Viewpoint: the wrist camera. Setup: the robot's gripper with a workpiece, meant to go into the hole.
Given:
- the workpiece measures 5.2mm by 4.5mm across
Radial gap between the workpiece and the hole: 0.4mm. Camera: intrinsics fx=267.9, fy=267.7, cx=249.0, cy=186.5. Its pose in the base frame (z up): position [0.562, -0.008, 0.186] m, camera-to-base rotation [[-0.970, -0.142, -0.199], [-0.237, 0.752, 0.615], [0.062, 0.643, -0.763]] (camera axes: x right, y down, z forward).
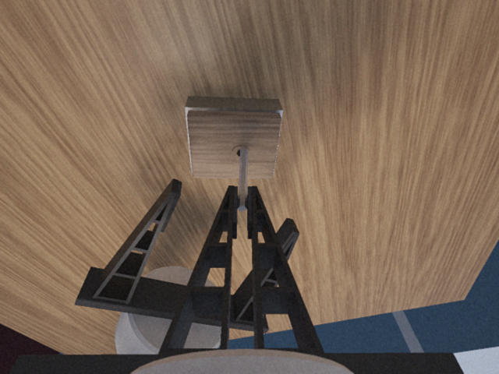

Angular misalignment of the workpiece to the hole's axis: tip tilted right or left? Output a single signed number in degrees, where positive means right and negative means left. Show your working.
Tip at x=244, y=150
50 mm back along its center line: x=242, y=202
If it were straight, that would be at x=248, y=201
The difference has a component of 6.2 px left
At about 1.87 px/mm, that's 6.2 / 1.87 = 3.3 mm
Its back end leans asin(3.3 / 50) = 4° that way, so its tip points right
So: 4

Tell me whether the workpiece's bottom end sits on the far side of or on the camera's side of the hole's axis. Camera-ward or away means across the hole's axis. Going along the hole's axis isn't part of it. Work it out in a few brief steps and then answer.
Tip at x=244, y=150, hole at x=240, y=153
Gap along the axis ≈ 2.6 mm
Pushed straight in, it lands at x=243, y=148
Its miss has a component of 4.4 px towards the camera
Scale that way ≈ 1.23 px/mm
Offset = 4.4 / 1.23 = 3.6 mm
So: Camera's side

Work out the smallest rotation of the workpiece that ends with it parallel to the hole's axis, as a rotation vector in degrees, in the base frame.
[2, -3, 0]

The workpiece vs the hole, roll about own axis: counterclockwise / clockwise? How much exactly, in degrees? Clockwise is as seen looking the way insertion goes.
Hard to tell from this view: probably between 8° clockwise and 29° counterclockwise. A closer look or another angle would help.

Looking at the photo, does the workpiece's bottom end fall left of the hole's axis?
No

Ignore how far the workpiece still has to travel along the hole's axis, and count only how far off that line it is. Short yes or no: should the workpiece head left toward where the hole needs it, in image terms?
Yes

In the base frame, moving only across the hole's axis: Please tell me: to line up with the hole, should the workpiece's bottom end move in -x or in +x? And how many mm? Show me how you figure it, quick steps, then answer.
Move right ≈ -2.5 mm, along [-0.96, -0.28, 0.00]
Move away from the camera ≈ 3.6 mm, along [-0.28, 0.96, 0.00]
x: -2.5 × -0.96 + 3.6 × -0.28 = 1.4 mm
So: 1.4 mm +x

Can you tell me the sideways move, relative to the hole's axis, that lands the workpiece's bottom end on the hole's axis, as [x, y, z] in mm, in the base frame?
[1.3, 4.1, 0.0]

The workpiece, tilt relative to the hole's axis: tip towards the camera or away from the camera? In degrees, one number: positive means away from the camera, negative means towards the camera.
-1
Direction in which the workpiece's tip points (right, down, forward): [0.00, -0.66, 0.75]
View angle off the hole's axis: 33°
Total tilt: 4°
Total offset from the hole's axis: 4.3 mm
